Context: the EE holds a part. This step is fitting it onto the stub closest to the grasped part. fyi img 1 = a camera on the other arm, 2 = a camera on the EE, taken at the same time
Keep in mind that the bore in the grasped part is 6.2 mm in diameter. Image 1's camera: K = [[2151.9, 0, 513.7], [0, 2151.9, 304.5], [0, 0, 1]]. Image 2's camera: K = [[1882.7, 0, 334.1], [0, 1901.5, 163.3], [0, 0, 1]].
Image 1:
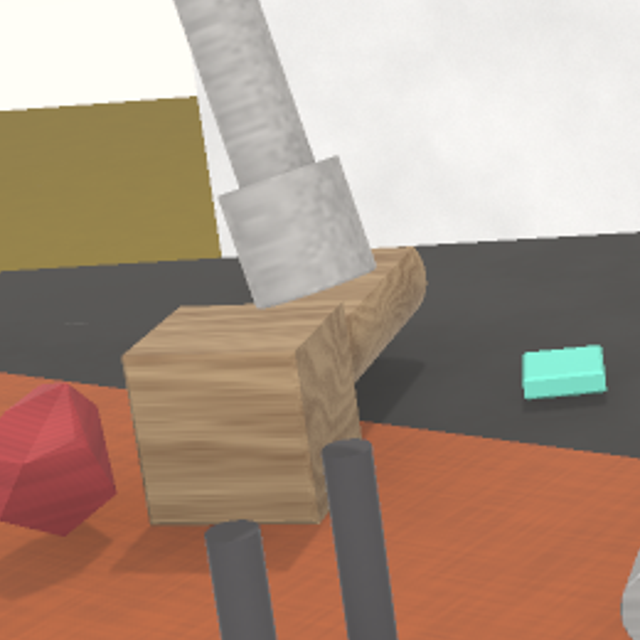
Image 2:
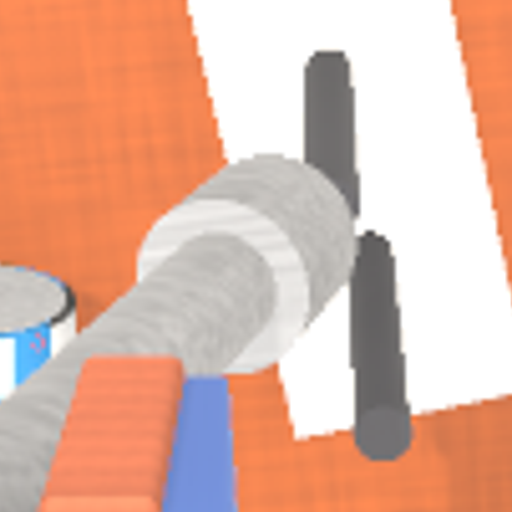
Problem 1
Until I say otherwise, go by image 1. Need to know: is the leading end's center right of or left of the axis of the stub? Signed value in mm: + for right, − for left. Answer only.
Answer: -0.8
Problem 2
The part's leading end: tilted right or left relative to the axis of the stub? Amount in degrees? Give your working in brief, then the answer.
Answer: Leading end at [317, 288]
30 mm back along its center line: [230, 42]
If it were straight, that would be at [281, 33]
The difference has a component of 52.4 px left
At about 8.88 px/mm, that's 52.4 / 8.88 = 5.9 mm
Its rear end leans asin(5.9 / 30) = 11° that way, so its leading end points right
So: Right, 11°
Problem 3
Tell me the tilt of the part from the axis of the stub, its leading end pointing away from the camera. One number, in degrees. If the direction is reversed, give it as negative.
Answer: -13
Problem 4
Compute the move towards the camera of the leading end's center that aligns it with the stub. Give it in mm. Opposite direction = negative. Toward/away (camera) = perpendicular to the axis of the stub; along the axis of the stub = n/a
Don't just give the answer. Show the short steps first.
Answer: Image 1: leading end at [317, 288], stub at [346, 447]
Image 2: leading end at [276, 234], stub at [329, 207]
Let g be the gap along the axis, d the offset away from image 1's camera, and s the offset to the right in image 1
s ≈ -0.8 mm
In image 1 it looks 18.7 mm out along the axis: 0.94 g + 0.34 d = 18.7
In image 2 it looks 2.3 mm out along the axis: 0.31 g - 0.67 d - 0.67 s = 2.3
Solving: g = 17.9 mm, d = 5.6 mm
So: 5.6
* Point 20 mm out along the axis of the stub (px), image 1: [323, 283]
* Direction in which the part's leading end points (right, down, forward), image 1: [0.32, 0.94, 0.09]
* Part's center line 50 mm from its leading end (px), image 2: [22, 481]
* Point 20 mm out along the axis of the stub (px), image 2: [330, 281]
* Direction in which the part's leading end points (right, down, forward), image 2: [0.29, -0.27, 0.92]
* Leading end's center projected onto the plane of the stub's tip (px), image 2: [280, 173]
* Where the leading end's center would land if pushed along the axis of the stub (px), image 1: [337, 432]
